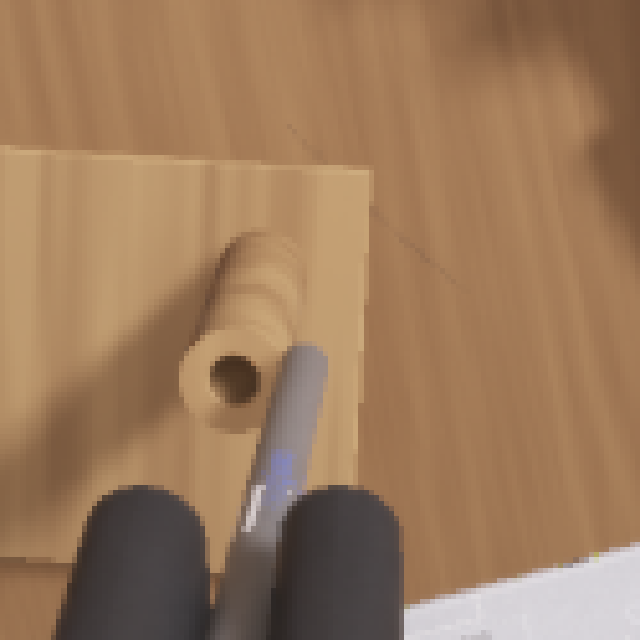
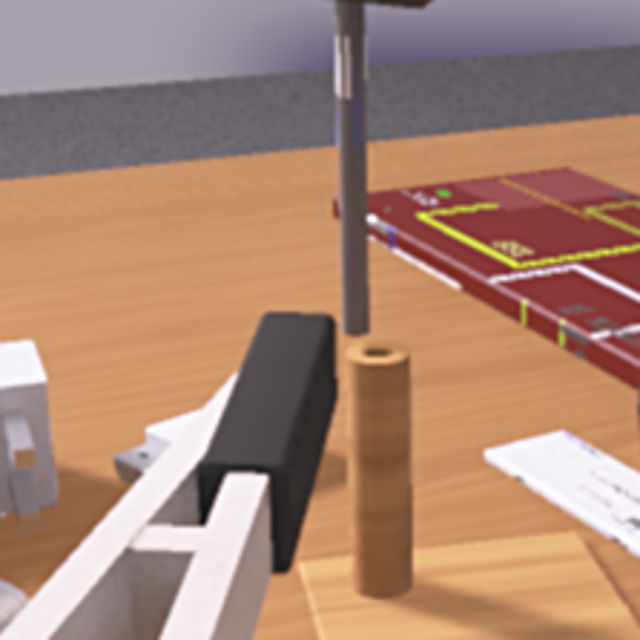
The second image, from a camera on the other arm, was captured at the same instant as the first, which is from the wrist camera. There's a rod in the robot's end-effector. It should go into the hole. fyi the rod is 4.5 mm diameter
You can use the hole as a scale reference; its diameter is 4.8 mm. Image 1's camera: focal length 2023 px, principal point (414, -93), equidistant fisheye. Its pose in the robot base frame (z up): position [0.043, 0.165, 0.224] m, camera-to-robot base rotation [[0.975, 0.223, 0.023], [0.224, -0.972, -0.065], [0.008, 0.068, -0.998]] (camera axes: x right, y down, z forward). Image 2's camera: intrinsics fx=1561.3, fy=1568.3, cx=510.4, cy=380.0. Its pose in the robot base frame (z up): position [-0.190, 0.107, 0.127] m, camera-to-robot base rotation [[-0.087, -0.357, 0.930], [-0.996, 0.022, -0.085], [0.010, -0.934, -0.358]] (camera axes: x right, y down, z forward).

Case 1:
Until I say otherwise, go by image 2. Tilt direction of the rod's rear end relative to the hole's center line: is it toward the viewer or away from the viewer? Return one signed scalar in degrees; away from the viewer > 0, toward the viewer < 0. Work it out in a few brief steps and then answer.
If it were straight, the rod would be seen about 71° from end-on
It's seen about 70° from end-on
Its rear end leans 71 - 70 = 1° toward the viewer, so its tip points away from the viewer
Answer: -1

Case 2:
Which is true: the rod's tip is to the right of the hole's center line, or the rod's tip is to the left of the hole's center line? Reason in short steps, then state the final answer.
Tip at (356, 331), hole at (378, 352)
Gap along the axis ≈ 1.3 mm
Pushed straight in, it lands at (356, 339)
Its miss has a component of 21.5 px to the left
Scale that way ≈ 6.34 px/mm
Offset = 21.5 / 6.34 = 3.4 mm
Answer: Left

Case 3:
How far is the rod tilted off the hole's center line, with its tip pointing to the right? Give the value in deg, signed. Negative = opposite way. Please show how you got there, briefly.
Tip at (356, 331)
50 mm back along its center line: (350, 13)
If it were straight, that would be at (347, 11)
The difference has a component of 2.4 px to the right
At about 6.79 px/mm, that's 2.4 / 6.79 = 0.4 mm
Its rear end leans asin(0.4 / 50) = 0° that way
Answer: 0

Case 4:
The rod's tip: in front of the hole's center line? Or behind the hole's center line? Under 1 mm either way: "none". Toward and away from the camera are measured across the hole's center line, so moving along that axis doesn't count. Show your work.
Image 2: tip at (356, 331), hole at (378, 352)
Image 1: tip at (304, 365), hole at (233, 381)
Let g be the gap along the axis, d the offset away from image 2's camera, and s the offset to the right in image 2
s ≈ -3.4 mm
In image 2 it looks 3.3 mm out along the axis: 0.94 g + 0.34 d = 3.3
In image 1 it looks 5.9 mm across the axis (right is positive): 1.0 d + 0.05 s = 5.9
Solving: g = 1.3 mm, d = 6.1 mm
Answer: Behind
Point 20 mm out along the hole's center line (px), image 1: (215, 451)
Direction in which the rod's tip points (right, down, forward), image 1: [0.02, -0.07, 1.00]
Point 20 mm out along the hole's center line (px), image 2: (375, 227)
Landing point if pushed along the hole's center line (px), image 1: (305, 361)
